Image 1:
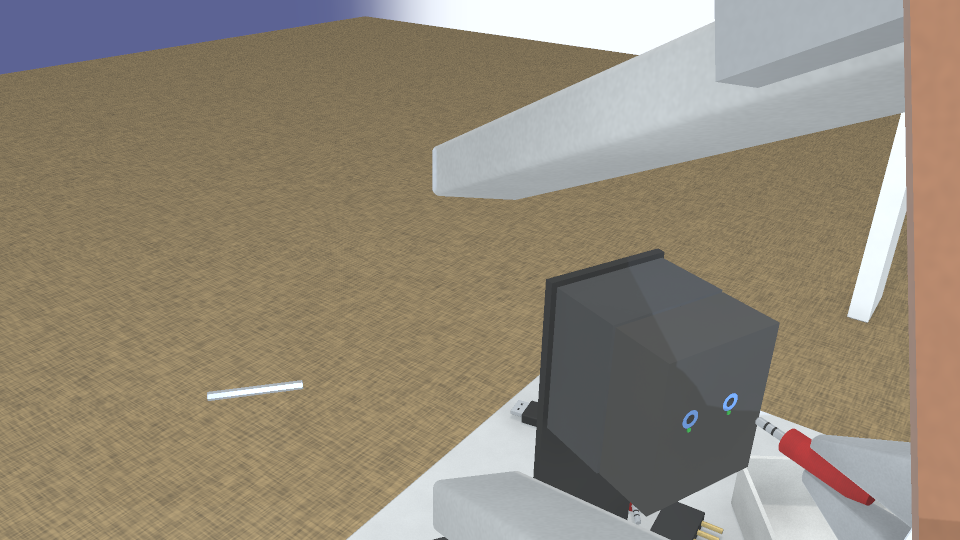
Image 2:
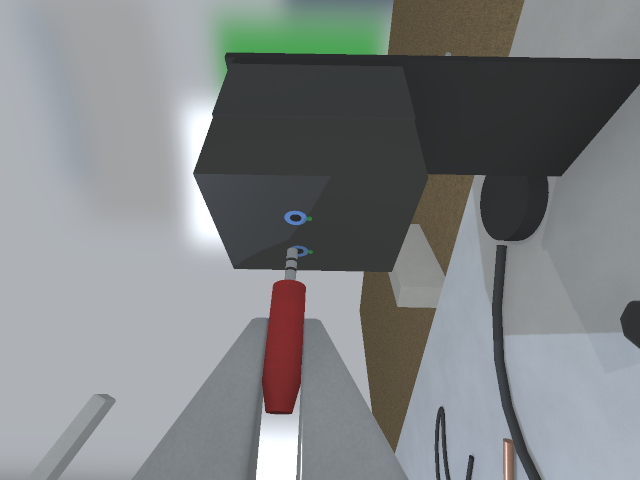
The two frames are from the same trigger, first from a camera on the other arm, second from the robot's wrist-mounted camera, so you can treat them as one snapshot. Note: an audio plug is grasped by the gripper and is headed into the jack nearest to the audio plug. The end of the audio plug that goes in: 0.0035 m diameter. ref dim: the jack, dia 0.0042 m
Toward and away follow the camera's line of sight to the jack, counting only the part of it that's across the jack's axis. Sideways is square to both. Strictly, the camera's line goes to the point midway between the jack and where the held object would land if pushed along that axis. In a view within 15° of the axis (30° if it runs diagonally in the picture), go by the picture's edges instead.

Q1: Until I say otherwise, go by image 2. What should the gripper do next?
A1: It's lined up and straight, so slide it straight in.
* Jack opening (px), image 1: (730, 402)
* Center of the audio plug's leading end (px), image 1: (757, 420)
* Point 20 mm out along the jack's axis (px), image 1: (771, 429)
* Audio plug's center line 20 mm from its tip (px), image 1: (801, 449)
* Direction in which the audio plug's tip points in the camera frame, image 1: [-0.52, -0.39, 0.76]
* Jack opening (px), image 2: (295, 218)
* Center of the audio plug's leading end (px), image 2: (292, 249)
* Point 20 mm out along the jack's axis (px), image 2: (291, 266)
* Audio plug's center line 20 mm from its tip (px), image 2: (287, 305)
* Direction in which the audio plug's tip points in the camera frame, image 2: [0.02, -0.82, 0.57]
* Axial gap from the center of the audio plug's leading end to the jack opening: 13.5 mm
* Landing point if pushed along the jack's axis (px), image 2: (295, 217)
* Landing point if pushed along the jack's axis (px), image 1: (730, 401)
